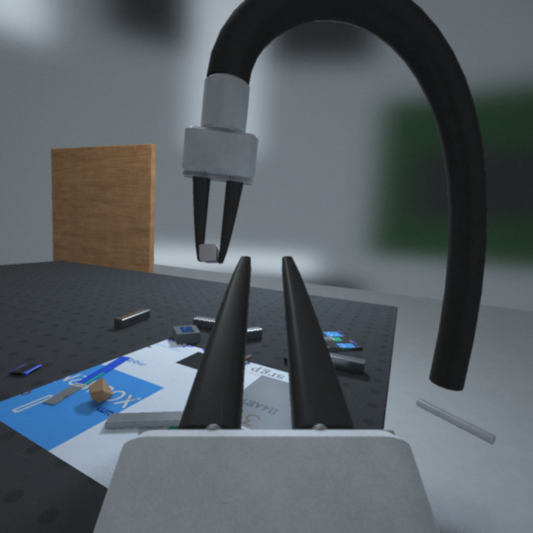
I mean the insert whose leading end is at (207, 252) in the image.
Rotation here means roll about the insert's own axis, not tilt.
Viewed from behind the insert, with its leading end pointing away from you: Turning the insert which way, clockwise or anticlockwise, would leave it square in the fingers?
Anticlockwise
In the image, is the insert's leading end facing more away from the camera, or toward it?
Toward
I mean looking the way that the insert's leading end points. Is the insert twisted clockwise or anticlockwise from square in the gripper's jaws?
Clockwise
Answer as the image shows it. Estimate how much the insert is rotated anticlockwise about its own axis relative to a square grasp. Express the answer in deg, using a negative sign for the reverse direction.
7
